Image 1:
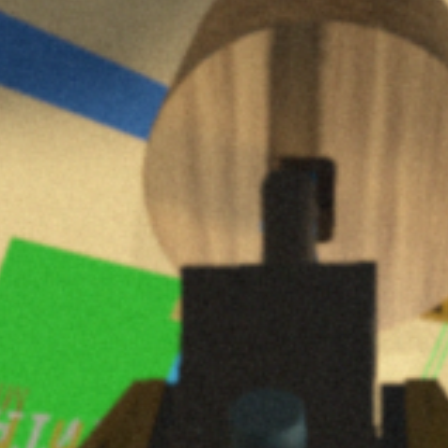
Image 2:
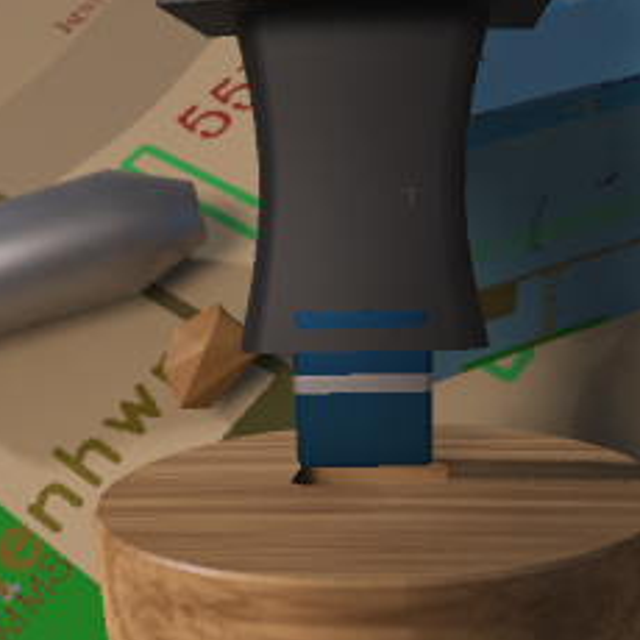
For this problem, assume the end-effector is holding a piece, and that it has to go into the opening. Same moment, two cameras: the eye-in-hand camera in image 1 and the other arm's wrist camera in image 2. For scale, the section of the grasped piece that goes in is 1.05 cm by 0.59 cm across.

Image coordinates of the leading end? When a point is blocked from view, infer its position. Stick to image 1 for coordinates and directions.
(291, 207)
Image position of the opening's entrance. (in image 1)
(305, 200)
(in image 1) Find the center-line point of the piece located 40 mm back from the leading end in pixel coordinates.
(284, 425)
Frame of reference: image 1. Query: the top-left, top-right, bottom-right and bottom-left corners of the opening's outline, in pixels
(274, 155), (336, 157), (334, 244), (275, 242)
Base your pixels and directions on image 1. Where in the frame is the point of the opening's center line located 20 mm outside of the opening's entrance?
(297, 290)
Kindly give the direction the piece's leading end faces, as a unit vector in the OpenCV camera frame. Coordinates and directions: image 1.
[-0.05, -0.53, 0.85]
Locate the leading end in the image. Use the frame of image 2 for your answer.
(366, 457)
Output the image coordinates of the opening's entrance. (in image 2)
(371, 473)
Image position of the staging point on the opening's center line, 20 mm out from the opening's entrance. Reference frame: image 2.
(368, 214)
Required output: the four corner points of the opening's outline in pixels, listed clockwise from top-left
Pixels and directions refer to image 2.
(304, 462), (449, 462), (446, 485), (288, 485)
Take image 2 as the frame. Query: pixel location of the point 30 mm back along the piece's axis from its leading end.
(361, 74)
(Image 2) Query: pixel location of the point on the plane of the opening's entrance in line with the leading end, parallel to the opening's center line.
(366, 468)
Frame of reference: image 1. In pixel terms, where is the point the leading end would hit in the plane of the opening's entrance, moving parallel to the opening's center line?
(292, 204)
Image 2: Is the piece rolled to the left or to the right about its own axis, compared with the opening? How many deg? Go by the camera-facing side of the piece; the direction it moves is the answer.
Right, 2°
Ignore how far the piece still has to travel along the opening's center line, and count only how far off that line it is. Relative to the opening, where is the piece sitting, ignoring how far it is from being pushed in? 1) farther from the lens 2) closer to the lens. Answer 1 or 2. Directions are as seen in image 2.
1
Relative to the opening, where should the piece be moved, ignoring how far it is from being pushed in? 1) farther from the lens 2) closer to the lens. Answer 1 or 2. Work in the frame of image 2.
2
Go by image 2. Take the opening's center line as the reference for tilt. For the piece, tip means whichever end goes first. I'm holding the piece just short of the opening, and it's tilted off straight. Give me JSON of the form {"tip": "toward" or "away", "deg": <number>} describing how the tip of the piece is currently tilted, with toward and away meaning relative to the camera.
{"tip": "away", "deg": 2}
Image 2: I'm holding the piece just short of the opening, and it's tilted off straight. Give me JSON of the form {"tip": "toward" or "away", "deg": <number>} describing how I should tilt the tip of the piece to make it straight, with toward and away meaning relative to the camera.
{"tip": "toward", "deg": 2}
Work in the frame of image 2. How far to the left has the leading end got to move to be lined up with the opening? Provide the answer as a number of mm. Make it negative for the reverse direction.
-0.4
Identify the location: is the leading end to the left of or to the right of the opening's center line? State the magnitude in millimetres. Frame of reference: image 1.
Left, 1.5 mm
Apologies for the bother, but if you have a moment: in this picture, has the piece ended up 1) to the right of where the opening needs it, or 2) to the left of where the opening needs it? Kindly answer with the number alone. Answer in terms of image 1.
2
